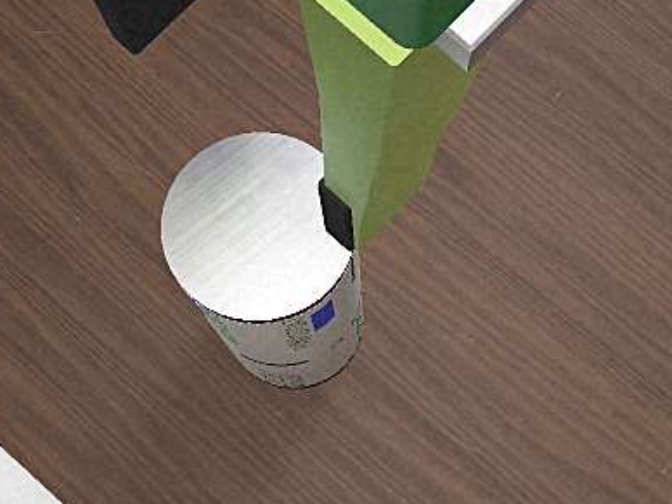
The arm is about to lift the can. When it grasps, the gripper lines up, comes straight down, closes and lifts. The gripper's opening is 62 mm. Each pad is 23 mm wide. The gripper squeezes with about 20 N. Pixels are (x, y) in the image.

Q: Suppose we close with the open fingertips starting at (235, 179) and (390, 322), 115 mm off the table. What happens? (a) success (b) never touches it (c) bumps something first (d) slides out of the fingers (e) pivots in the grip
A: c
